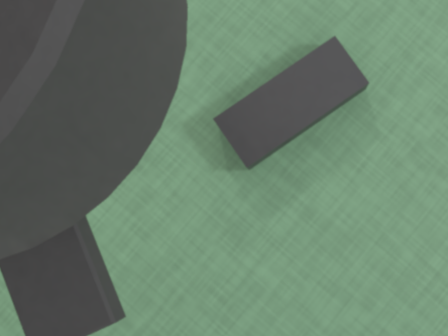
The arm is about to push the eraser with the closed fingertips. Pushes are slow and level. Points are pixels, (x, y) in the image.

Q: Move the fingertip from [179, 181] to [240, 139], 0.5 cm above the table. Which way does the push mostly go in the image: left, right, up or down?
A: right

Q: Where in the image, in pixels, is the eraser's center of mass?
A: [291, 103]

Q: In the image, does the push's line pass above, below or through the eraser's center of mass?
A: Through it

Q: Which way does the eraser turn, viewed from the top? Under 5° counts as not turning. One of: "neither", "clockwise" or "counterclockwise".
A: neither
